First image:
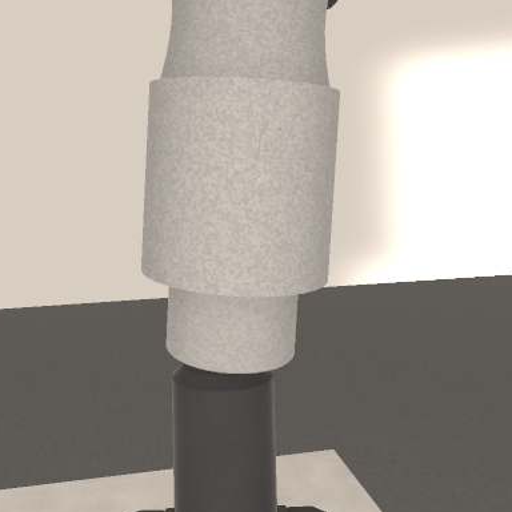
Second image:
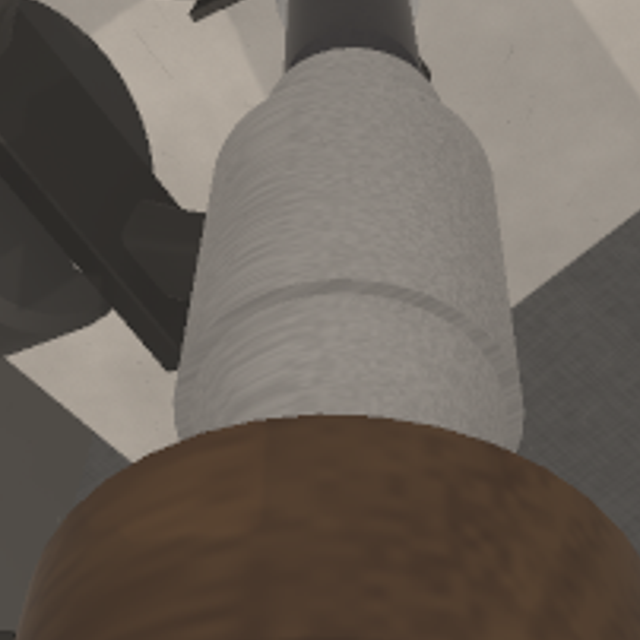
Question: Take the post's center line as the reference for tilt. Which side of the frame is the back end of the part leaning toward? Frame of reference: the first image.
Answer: Right
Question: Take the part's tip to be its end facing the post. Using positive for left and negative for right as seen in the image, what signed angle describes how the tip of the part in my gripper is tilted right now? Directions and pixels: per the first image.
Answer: 4°
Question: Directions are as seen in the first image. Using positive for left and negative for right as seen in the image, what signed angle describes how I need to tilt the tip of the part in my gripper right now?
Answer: -4°
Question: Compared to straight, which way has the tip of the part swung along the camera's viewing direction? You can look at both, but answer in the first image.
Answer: Away from the camera
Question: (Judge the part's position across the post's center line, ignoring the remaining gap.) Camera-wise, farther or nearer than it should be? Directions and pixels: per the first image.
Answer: Nearer
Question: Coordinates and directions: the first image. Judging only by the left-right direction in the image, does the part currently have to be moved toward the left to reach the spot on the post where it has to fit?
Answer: Yes
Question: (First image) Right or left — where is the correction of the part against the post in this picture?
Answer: Left
